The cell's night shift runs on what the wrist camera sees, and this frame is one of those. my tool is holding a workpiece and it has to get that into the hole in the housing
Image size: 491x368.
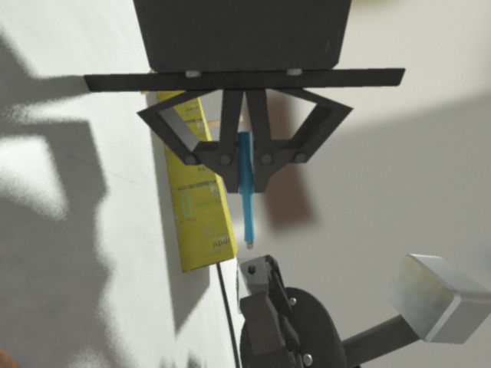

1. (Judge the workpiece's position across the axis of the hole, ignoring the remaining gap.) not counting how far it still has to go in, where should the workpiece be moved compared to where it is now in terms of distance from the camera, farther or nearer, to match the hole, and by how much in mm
nearer, 5.4 mm

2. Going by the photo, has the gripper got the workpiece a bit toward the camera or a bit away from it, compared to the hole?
A bit away from the camera, 5.4 mm.

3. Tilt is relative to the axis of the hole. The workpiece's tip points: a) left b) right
b

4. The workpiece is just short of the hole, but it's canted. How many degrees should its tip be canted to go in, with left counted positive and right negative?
+2°

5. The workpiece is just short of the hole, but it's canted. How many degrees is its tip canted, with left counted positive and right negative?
-2°

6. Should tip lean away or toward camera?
away

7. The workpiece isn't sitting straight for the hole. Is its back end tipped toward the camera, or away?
Away

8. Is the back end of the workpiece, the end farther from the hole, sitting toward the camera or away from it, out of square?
Away from it
